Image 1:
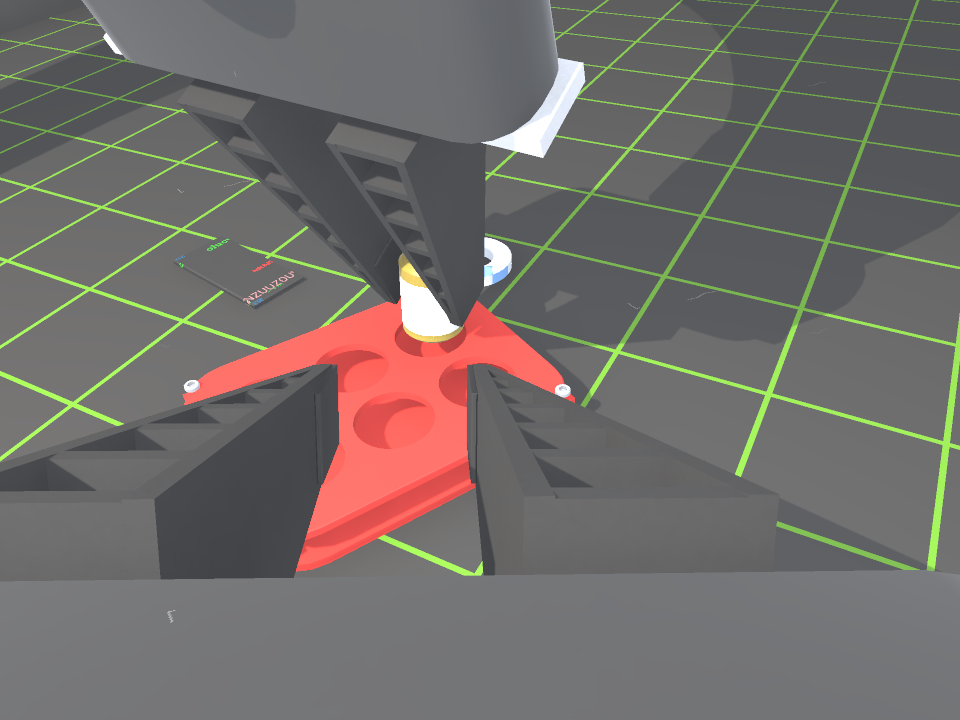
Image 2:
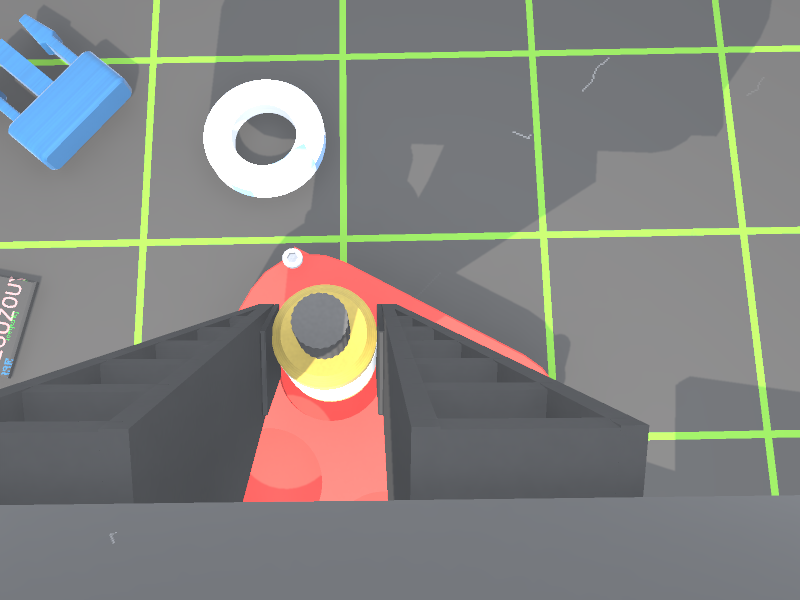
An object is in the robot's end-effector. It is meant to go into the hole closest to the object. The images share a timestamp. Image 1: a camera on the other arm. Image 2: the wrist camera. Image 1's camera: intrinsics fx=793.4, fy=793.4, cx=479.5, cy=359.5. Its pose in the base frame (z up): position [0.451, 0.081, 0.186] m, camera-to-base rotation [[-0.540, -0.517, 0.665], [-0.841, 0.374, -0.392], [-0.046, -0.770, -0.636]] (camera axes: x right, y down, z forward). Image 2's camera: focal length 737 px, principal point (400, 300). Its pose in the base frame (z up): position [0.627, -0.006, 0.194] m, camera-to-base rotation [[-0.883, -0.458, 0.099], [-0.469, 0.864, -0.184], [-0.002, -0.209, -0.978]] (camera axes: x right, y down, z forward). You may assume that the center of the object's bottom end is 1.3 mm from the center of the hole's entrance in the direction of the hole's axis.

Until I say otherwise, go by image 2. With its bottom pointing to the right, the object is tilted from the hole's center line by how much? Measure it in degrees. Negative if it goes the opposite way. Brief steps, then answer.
Bottom at (332, 358)
30 mm back along its center line: (323, 333)
If it were straight, that would be at (318, 338)
The difference has a component of 5.3 px to the right
At about 4.96 px/mm, that's 5.3 / 4.96 = 1.1 mm
Its tail end leans asin(1.1 / 30) = 2° that way, so its bottom points to the left
Final answer: -2
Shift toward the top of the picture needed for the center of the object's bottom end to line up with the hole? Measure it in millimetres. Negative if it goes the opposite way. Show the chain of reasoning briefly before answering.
Bottom at (332, 358), hole at (331, 367)
Gap along the axis ≈ 1.3 mm
Pushed straight in, it lands at (332, 358)
Its miss has a component of 8.7 px toward the top of the picture
Scale that way ≈ 4.11 px/mm
Offset = 8.7 / 4.11 = 2.1 mm
Final answer: -2.1
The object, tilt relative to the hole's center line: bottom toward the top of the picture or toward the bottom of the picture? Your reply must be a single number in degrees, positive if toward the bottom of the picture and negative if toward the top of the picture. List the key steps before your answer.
Bottom at (332, 358)
30 mm back along its center line: (323, 333)
If it were straight, that would be at (318, 338)
The difference has a component of 5.1 px toward the top of the picture
At about 4.91 px/mm, that's 5.1 / 4.91 = 1.0 mm
Its tail end leans asin(1.0 / 30) = 2° that way, so its bottom points toward the bottom of the picture
Final answer: 2
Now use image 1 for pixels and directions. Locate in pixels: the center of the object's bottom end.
(433, 328)
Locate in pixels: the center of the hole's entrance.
(430, 334)
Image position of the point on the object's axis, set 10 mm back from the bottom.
(432, 304)
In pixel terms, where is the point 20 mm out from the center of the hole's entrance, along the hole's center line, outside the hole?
(425, 287)
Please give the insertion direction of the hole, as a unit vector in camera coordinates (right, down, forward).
[0.05, 0.77, 0.64]
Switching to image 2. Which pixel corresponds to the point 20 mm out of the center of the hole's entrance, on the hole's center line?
(323, 356)
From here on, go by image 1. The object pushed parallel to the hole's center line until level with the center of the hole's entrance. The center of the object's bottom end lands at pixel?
(434, 331)
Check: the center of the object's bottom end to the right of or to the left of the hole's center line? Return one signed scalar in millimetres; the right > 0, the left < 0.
1.4
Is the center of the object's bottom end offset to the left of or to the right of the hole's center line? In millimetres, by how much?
1.4 mm right
